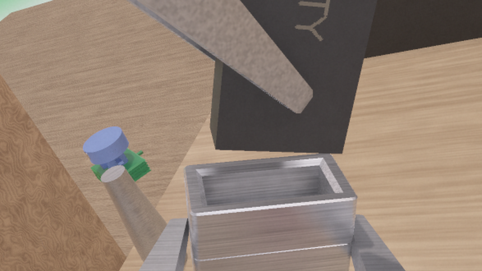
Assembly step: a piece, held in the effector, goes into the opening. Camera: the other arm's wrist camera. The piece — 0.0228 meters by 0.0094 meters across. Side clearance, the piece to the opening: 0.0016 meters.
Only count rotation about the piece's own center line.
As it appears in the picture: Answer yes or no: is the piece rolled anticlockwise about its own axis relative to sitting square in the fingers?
no

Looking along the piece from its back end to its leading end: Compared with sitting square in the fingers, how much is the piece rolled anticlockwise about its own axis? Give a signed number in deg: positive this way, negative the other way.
-20

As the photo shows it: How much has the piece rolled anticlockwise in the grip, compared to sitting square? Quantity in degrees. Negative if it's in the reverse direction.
-20
